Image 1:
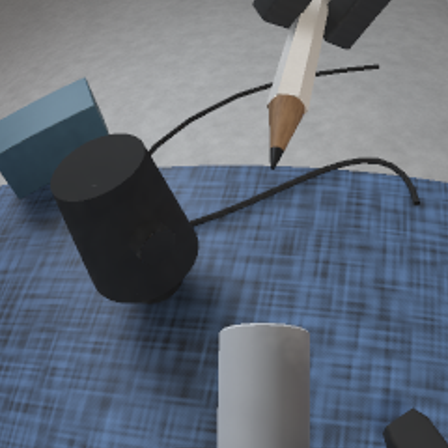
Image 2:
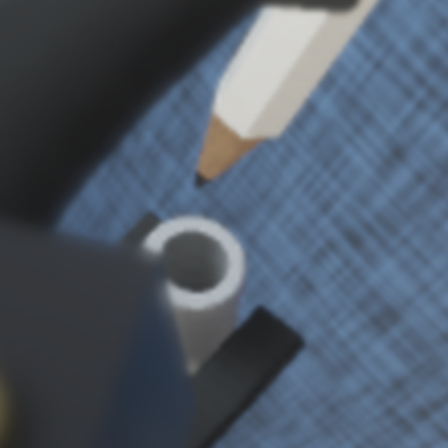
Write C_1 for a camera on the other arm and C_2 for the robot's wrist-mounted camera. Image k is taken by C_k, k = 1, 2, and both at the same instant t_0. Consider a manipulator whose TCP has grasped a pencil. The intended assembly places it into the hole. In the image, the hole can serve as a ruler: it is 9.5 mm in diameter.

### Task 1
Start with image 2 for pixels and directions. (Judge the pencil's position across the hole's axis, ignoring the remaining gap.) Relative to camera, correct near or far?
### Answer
Far

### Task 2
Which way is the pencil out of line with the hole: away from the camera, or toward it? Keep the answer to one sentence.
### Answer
It is out of line toward the camera.
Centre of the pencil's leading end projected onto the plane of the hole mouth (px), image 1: (271, 329)
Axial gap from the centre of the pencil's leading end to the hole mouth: 28.1 mm
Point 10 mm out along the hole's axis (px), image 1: (265, 270)

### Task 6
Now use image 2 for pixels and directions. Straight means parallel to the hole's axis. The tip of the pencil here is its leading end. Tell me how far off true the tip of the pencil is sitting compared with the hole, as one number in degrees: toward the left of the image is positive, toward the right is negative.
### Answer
15°

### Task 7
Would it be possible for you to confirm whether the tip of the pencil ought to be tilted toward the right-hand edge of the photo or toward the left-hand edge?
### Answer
It ought to be tilted toward the right-hand edge.
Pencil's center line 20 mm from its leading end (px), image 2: (259, 93)
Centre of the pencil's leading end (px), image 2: (196, 186)

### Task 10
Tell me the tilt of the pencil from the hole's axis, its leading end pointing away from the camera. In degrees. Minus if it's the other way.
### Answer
-5

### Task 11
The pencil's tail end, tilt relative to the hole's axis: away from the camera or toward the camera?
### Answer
Away
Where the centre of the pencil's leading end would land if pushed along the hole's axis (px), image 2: (190, 274)
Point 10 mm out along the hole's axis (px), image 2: (195, 233)
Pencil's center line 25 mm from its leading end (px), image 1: (292, 87)
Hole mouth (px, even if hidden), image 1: (264, 332)
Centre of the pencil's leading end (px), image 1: (272, 167)
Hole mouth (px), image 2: (193, 261)

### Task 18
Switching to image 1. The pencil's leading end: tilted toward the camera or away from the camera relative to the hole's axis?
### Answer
Toward
